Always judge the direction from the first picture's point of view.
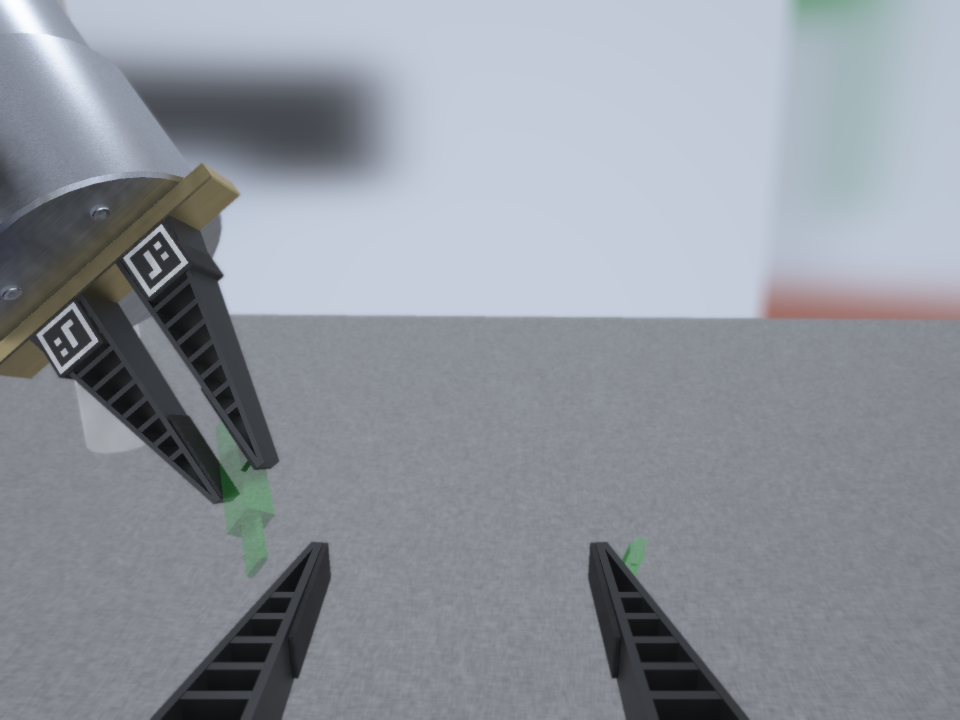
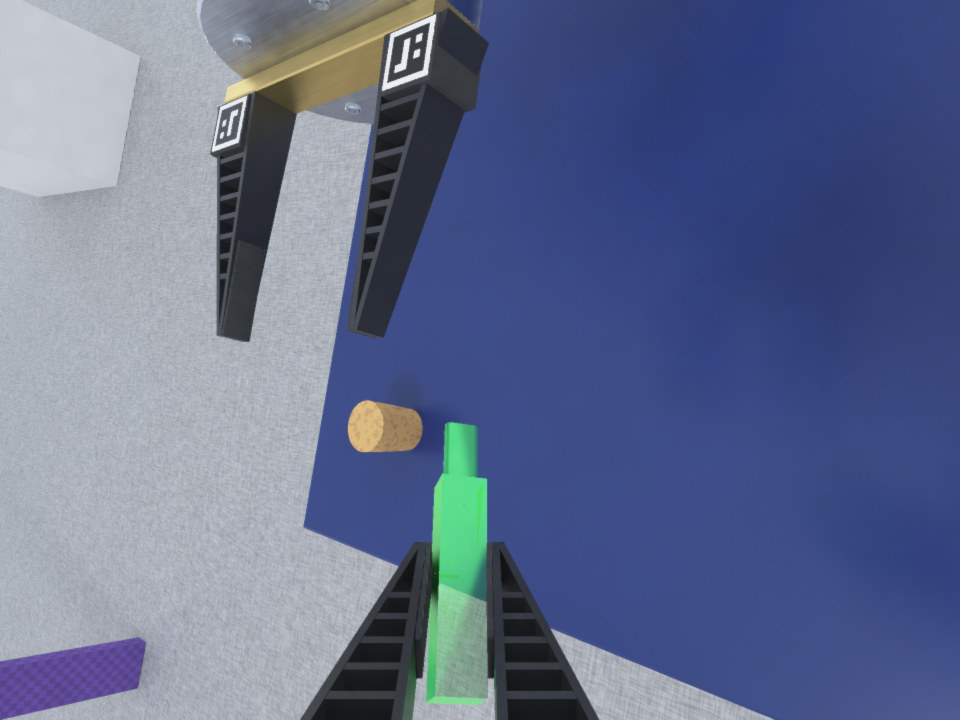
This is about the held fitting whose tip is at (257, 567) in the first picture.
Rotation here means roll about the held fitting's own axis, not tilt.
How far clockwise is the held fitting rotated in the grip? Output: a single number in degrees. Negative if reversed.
-16

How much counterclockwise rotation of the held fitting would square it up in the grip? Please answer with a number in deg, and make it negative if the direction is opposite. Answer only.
-16

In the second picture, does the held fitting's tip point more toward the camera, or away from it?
Away
